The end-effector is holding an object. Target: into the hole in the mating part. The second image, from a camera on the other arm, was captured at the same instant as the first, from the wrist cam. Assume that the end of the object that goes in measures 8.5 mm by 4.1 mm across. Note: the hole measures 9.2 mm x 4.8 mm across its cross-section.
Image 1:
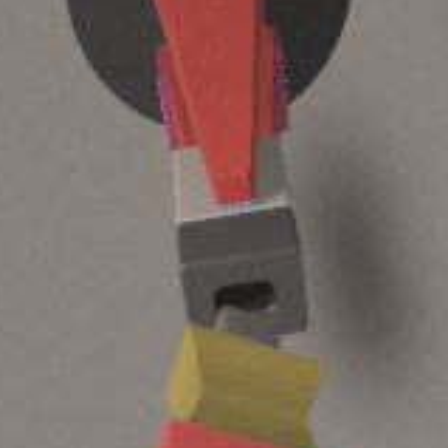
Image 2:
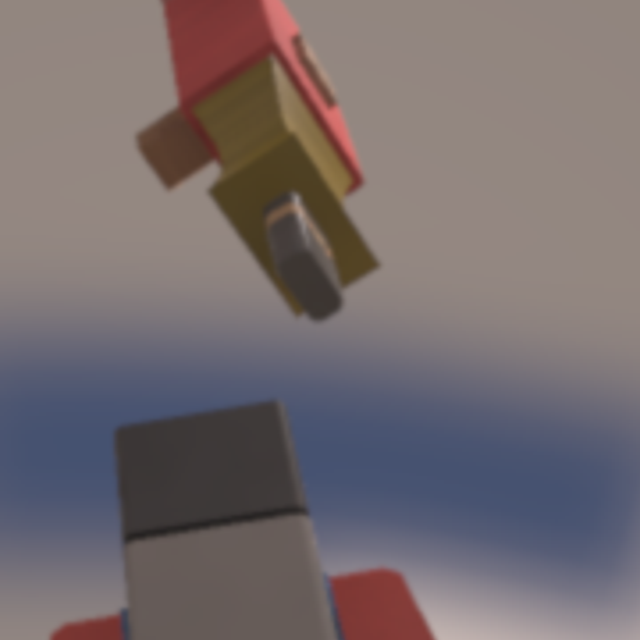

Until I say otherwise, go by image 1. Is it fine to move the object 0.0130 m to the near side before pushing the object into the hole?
No. That move goes the wrong way. Swing the object's back end 5° right, pivoting on its tip. Turn it 25° counterclockwise, as seen from its back end. Move the object 0.0130 m to the far side. Then guide it straight in.

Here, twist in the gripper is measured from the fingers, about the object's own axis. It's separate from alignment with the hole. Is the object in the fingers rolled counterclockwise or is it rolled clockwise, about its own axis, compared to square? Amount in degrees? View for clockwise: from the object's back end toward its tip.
25° clockwise
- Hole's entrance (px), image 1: (245, 300)
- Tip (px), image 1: (247, 325)
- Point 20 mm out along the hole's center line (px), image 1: (253, 370)
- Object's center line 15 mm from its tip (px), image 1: (245, 388)
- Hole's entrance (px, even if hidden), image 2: (212, 496)
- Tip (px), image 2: (311, 287)
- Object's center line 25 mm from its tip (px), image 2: (283, 182)
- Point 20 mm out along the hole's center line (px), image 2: (192, 364)
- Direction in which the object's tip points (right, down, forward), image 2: [0.08, 0.65, -0.76]
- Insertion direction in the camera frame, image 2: [0.10, 0.70, -0.70]
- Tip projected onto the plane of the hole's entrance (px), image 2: (358, 471)
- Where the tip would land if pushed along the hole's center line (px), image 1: (235, 221)

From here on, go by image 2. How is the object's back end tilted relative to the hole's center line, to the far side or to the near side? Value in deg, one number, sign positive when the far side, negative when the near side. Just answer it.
5

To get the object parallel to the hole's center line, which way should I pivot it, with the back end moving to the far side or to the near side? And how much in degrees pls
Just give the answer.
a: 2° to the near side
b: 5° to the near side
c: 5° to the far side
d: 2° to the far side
b
